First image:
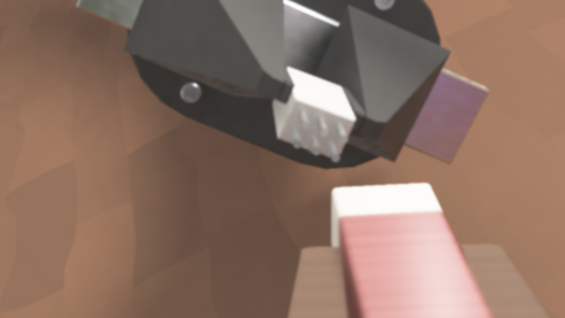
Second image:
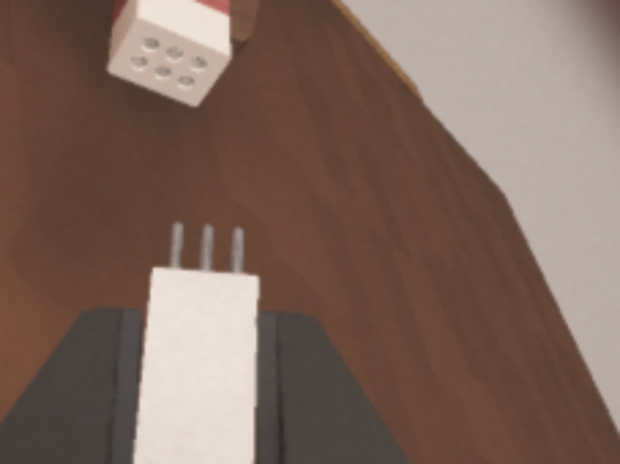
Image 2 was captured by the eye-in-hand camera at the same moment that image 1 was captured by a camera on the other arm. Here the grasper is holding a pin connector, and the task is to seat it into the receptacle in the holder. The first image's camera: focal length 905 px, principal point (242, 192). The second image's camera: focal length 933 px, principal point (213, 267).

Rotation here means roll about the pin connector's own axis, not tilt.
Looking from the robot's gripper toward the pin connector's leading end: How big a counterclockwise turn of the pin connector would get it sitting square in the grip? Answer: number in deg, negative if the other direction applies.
2.9
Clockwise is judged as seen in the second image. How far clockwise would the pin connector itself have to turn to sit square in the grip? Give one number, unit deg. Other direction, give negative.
-2.9
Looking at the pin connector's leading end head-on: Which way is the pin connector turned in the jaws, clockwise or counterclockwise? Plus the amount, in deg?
2.9 deg counterclockwise
